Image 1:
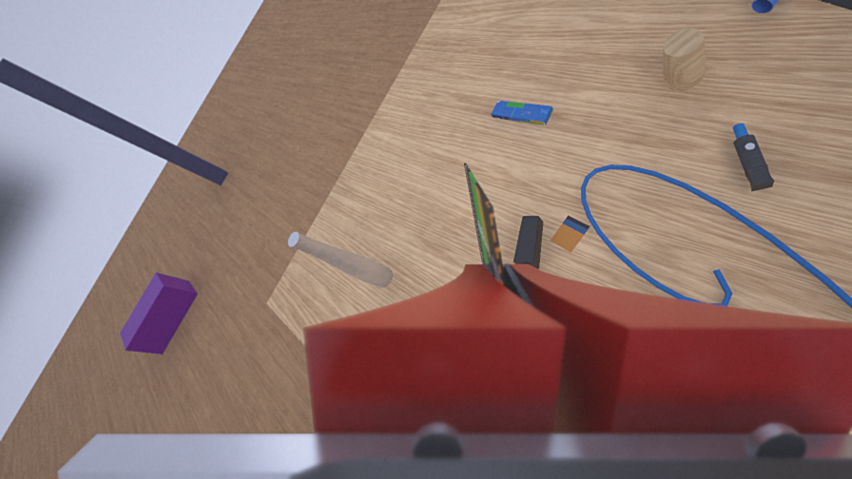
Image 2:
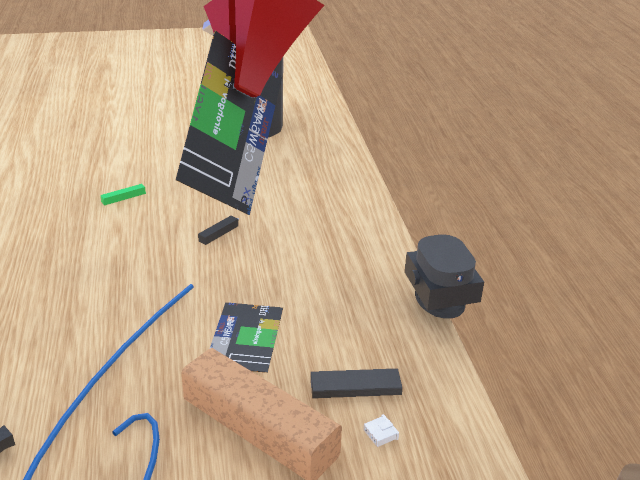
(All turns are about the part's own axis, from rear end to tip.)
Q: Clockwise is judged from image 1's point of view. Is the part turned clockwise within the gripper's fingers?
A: no

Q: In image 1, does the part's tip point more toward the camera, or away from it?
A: away
